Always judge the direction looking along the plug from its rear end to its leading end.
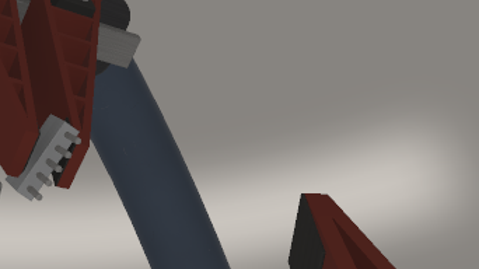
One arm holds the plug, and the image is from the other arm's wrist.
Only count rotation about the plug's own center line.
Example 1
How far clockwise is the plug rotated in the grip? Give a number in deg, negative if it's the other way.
-20
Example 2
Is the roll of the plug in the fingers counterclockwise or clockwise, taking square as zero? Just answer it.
counterclockwise
